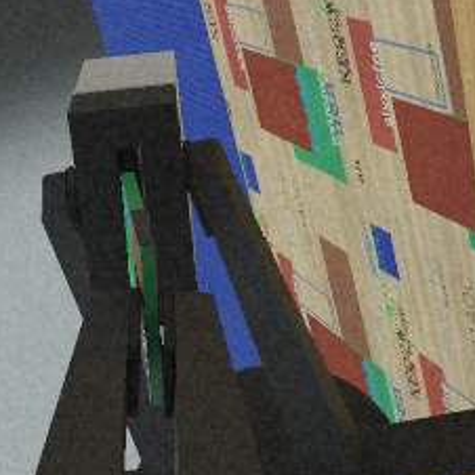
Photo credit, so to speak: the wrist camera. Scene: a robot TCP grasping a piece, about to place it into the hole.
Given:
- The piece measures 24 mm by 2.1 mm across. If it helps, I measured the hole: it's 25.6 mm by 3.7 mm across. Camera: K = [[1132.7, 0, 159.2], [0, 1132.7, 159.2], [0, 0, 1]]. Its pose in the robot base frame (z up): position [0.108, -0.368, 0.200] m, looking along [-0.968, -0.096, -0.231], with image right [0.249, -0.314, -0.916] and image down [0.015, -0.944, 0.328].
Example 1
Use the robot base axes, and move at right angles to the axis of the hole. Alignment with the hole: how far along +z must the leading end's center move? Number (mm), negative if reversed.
0.1
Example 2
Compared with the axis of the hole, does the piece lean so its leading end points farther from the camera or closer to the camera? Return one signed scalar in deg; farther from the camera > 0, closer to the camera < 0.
1
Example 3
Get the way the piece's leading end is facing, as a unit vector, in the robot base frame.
[-0.95, 0.21, -0.22]
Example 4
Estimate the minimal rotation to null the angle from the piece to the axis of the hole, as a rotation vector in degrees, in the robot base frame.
[-2, -6, 1]
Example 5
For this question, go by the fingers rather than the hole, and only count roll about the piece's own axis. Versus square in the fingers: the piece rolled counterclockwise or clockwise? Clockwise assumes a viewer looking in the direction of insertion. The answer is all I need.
Counterclockwise
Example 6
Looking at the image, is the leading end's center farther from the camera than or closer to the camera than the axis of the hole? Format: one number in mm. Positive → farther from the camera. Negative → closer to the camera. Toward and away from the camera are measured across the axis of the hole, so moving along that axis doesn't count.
-0.4
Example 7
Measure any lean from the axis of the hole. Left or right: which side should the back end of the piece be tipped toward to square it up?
Left
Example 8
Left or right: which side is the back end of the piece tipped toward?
Right
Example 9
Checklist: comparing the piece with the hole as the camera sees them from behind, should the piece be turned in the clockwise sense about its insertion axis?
No
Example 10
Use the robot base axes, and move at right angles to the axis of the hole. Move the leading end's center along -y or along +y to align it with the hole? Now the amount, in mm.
-y, 0.4 mm
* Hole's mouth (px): (135, 220)
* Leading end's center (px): (133, 242)
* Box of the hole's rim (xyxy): [115, 148, 154, 290]
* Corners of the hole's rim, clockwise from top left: (115, 151), (137, 148), (154, 288), (133, 290)
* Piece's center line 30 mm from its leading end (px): (151, 320)
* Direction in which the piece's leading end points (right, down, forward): [-0.10, -0.28, 0.95]
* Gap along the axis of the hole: 11.6 mm
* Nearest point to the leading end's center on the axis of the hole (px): (133, 245)
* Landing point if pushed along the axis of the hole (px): (135, 218)
